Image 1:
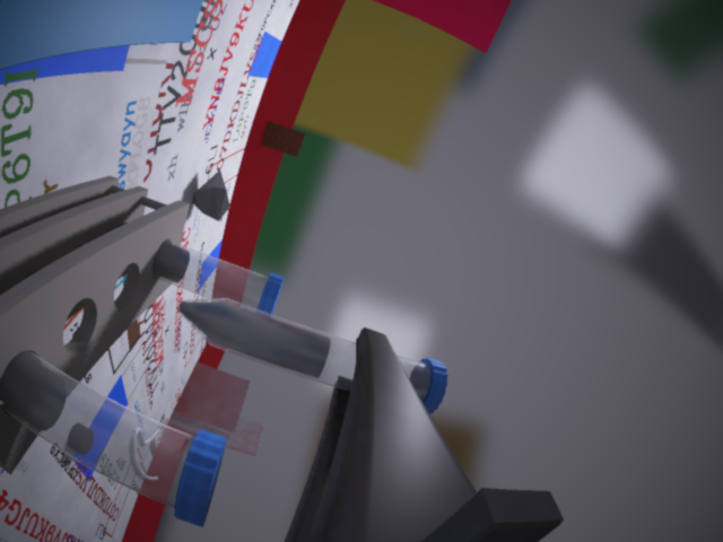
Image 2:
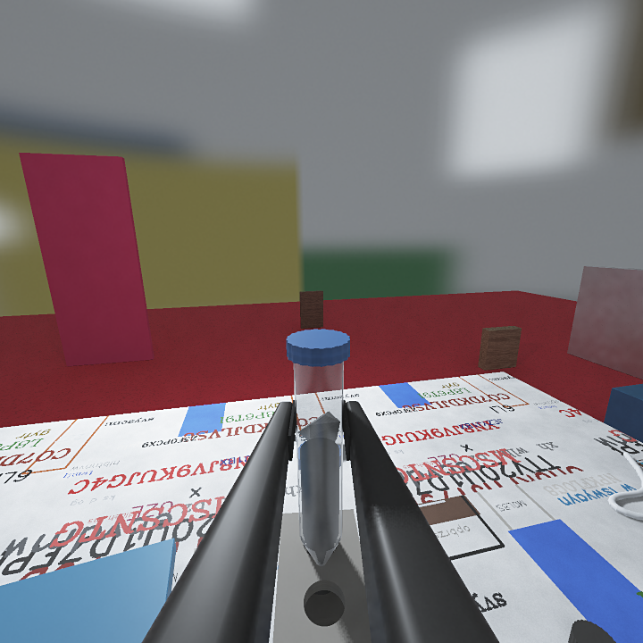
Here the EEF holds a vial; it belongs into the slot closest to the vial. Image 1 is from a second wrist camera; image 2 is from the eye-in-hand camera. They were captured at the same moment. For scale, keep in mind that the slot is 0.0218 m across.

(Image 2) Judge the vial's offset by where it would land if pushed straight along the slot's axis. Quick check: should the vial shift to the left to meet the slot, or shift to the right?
It should shift to the right.
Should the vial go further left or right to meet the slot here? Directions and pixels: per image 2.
right
